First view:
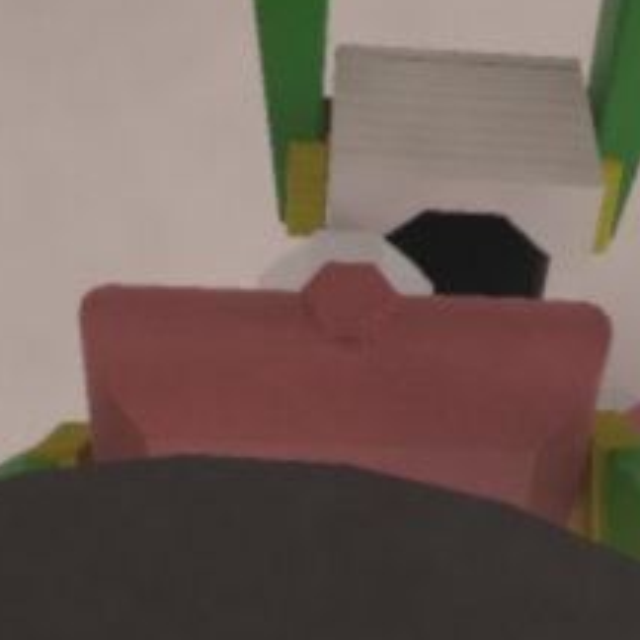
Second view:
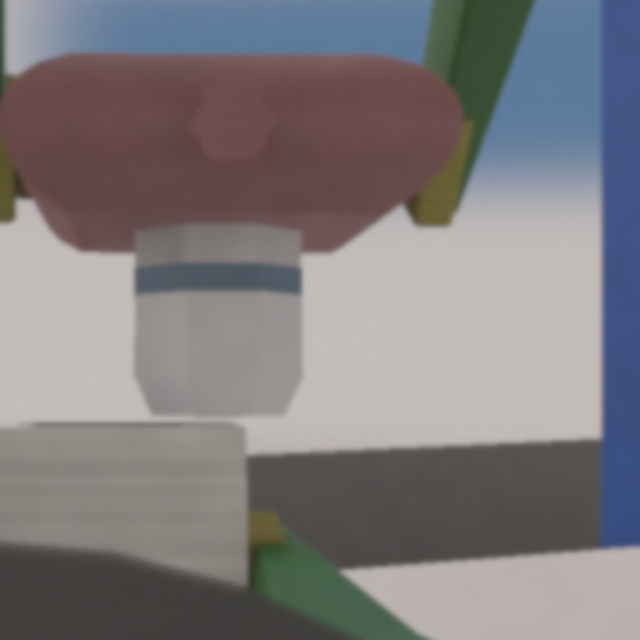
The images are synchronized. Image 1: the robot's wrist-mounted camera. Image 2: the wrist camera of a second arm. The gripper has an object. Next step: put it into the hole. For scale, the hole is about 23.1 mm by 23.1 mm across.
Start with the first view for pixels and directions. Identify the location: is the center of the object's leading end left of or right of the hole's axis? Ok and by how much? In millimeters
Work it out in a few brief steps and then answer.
Tip at [344, 280], hole at [454, 280]
Gap along the axis ≈ 1.2 mm
Pushed straight in, it lands at [344, 274]
Its miss has a component of 110.0 px left
Scale that way ≈ 7.36 px/mm
Offset = 110.0 / 7.36 = 14.9 mm
Final answer: 14.9 mm left
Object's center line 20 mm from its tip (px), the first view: [340, 393]
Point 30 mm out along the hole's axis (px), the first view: [464, 455]
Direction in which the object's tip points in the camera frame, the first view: [-0.01, -0.60, 0.80]
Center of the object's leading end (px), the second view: [216, 415]
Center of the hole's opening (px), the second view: [108, 424]
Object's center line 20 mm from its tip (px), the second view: [216, 272]
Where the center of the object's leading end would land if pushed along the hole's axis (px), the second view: [216, 424]
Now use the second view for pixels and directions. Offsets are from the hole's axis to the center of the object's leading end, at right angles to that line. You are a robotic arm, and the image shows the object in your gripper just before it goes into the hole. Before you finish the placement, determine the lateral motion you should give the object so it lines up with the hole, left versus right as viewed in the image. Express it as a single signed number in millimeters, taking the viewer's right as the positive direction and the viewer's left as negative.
-15.0 mm
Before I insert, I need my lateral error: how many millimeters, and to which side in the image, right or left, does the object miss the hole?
15.0 mm, right
